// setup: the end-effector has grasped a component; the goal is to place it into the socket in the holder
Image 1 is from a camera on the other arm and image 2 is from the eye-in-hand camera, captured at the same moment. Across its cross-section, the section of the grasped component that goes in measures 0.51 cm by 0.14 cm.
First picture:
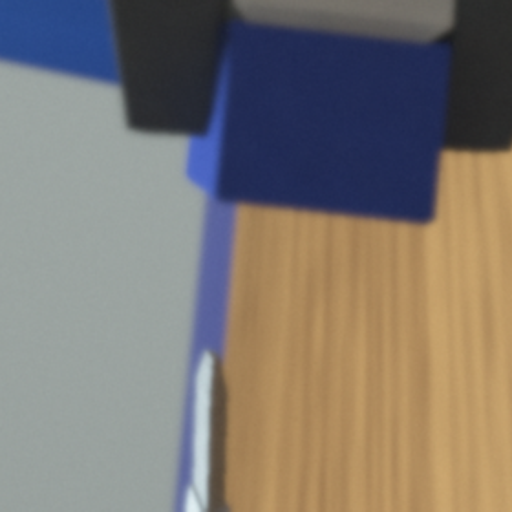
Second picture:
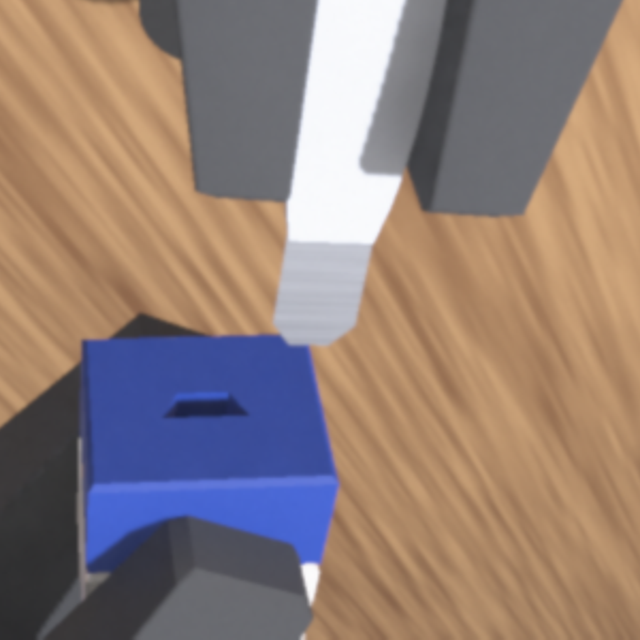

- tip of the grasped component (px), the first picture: (214, 354)
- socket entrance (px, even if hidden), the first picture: (295, 201)
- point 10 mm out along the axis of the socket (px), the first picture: (280, 362)
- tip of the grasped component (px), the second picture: (307, 340)
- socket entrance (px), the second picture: (204, 404)
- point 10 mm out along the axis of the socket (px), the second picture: (215, 311)
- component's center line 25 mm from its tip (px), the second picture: (370, 8)
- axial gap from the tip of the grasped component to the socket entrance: 11.1 mm
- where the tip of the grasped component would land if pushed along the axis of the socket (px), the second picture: (288, 444)
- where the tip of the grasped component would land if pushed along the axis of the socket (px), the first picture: (230, 188)

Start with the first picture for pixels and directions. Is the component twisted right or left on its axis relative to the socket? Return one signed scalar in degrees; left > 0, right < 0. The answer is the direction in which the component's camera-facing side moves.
-3

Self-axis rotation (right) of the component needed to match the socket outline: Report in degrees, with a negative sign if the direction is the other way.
-3

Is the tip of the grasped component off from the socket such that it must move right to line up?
yes

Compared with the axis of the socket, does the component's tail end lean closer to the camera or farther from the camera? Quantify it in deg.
farther, 2°

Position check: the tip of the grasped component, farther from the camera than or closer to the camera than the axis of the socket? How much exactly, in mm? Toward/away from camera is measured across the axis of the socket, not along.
farther, 4.8 mm

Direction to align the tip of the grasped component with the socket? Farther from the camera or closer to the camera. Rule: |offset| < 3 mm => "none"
closer

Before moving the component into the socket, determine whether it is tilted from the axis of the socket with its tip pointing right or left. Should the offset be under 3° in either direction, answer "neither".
left

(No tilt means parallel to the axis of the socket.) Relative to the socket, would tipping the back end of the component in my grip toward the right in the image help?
No

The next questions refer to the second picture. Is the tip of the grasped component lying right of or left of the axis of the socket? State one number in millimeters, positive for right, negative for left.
6.1

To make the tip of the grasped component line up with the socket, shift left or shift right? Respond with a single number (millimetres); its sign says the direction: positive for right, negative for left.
-6.1
